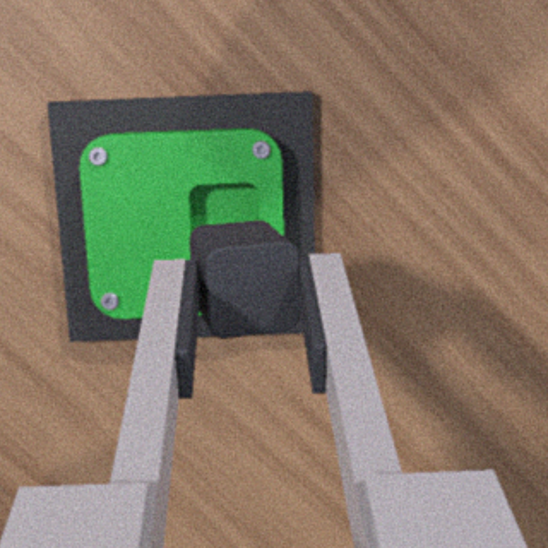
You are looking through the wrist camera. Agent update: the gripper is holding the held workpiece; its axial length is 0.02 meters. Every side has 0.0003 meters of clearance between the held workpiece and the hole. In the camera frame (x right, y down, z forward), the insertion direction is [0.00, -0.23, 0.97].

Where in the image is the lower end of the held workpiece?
(232, 263)

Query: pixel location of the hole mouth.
(224, 218)

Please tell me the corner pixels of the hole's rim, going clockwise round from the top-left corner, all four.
(187, 184), (258, 182), (260, 251), (191, 253)

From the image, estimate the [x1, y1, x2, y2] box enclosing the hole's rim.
[187, 182, 260, 253]

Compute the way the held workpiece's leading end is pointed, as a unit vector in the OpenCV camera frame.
[-0.23, -0.28, 0.93]

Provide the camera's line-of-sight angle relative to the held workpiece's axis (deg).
21

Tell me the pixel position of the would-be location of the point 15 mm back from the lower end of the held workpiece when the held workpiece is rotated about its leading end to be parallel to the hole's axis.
(231, 279)

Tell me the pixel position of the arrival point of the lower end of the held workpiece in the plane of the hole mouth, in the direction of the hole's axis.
(234, 226)

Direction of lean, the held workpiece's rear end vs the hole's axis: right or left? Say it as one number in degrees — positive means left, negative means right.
-13

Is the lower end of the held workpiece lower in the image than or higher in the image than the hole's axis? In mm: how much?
2.3 mm lower

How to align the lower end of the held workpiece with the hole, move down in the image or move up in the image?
Up

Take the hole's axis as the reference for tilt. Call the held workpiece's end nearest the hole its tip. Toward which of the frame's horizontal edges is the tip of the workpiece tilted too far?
Toward the top edge

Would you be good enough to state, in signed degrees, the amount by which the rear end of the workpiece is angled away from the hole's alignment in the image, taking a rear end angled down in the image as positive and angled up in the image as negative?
+4°

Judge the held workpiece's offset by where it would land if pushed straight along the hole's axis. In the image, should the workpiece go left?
Yes

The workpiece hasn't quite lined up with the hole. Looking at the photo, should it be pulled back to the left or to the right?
It should be pulled back to the left.

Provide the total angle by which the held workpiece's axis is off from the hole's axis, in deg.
14
